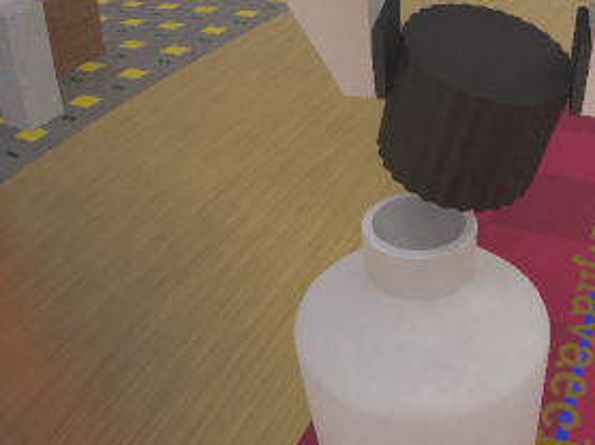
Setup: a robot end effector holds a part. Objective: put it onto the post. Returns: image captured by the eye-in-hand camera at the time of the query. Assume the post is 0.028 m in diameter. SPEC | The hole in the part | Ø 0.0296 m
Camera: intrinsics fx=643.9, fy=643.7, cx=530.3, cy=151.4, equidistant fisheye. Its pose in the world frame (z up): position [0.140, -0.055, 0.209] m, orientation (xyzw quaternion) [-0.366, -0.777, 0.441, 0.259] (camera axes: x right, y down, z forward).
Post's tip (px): [419, 221]
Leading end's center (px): [456, 153]
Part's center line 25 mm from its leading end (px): [489, 54]
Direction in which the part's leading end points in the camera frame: [-0.31, 0.74, 0.60]
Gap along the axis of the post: 24 mm
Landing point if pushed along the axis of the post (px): [454, 246]
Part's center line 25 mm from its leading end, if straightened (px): [460, 39]
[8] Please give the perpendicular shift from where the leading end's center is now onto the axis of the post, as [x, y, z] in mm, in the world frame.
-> [-1.4, -12.8, 0.0]
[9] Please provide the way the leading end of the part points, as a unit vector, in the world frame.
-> [0.00, -0.29, -0.96]
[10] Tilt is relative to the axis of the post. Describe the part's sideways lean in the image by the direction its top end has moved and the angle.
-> Right, 12.2°
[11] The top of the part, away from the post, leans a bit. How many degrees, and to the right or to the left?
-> 12.2° to the right
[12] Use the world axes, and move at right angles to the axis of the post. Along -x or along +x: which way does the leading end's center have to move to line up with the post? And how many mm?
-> -x, 1 mm
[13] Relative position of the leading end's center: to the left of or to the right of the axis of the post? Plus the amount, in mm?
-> Right, 8 mm
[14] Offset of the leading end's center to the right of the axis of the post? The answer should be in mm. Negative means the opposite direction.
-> 8
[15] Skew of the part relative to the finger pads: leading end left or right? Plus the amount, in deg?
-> Left, 13.2 degrees
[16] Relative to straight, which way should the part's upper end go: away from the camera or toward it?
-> Its upper end should go away from the camera.
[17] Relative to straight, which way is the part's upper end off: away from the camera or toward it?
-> Its upper end is off toward the camera.
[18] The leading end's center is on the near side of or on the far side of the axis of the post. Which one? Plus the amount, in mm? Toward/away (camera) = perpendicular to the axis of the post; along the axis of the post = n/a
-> Near side, 10 mm
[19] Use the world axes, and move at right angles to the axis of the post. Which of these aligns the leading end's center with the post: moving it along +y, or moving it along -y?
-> -y
